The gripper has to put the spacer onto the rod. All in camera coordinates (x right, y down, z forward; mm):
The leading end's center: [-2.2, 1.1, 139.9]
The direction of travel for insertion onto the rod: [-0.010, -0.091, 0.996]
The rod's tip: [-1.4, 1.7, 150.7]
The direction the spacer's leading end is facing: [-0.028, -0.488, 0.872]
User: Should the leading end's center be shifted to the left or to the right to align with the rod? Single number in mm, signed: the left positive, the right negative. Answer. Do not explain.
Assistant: -0.9
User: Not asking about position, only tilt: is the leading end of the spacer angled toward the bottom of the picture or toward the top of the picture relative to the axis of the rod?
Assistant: Up
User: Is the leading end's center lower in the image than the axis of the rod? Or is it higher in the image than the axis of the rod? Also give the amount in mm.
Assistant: 1.6 mm higher
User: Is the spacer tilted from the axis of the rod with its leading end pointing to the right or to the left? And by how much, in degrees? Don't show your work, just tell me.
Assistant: 1° left
